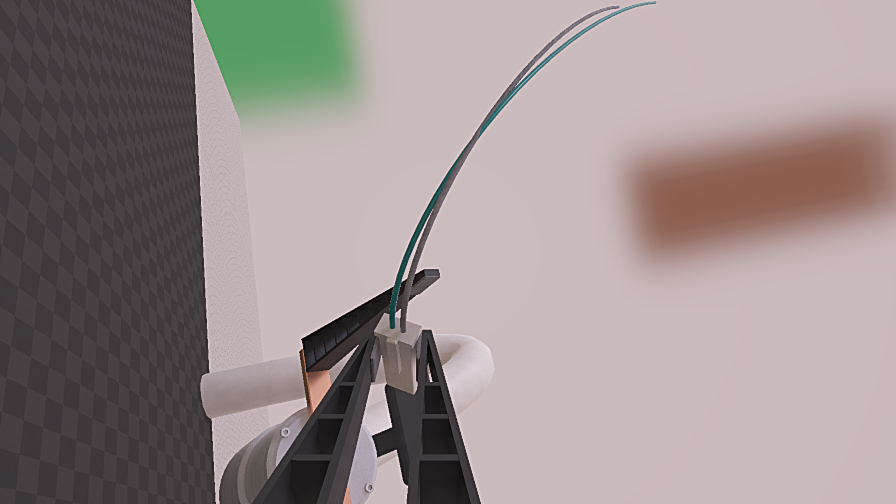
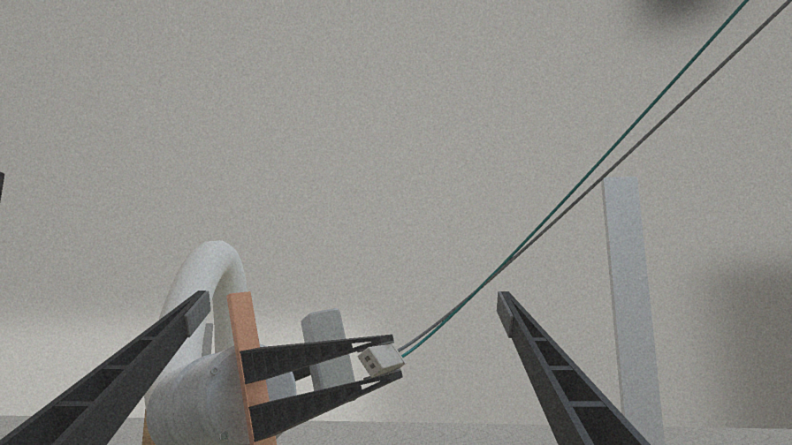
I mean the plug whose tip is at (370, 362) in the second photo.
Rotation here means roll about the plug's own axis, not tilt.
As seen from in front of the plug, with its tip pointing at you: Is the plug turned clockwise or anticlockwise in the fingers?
Anticlockwise
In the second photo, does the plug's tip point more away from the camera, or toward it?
Toward
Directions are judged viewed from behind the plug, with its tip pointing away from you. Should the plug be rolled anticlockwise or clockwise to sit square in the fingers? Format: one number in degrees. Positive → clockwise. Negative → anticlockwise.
-22
